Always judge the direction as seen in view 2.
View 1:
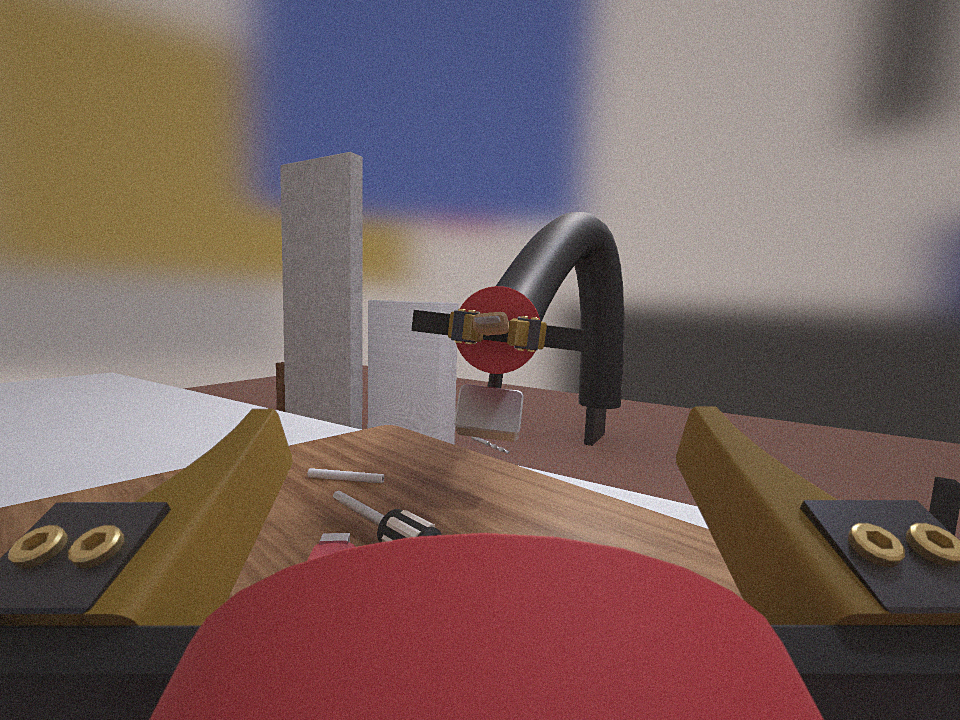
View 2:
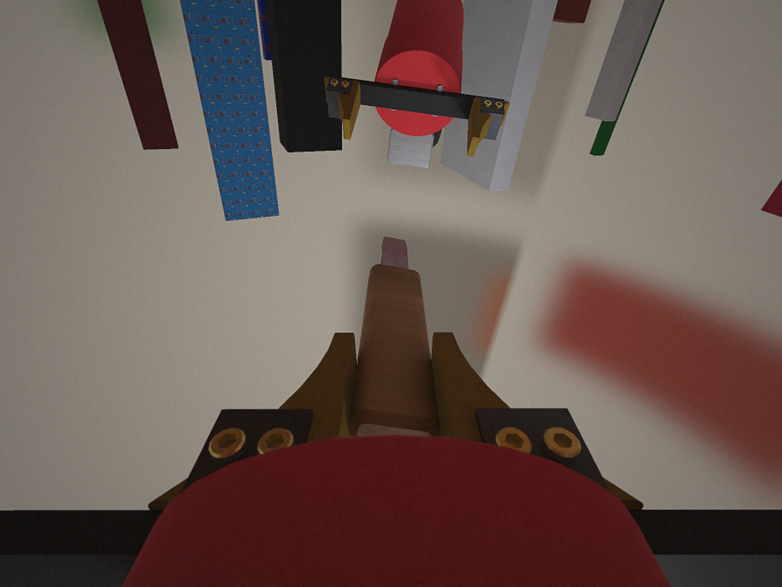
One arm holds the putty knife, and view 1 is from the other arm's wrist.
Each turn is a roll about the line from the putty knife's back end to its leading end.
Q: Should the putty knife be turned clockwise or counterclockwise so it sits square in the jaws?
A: Counterclockwise
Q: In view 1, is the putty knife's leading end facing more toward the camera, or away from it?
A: Toward
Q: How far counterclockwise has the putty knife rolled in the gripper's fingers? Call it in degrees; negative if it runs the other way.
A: -12
